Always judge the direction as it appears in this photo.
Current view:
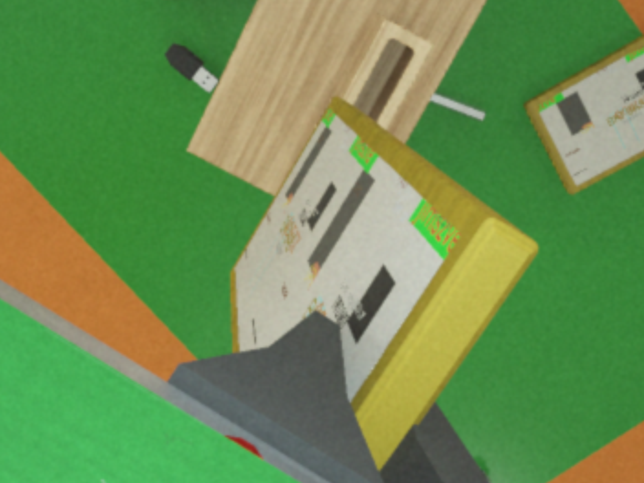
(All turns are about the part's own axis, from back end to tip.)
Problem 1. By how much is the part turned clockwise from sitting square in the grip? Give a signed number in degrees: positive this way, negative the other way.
-3
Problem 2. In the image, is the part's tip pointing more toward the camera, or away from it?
Away
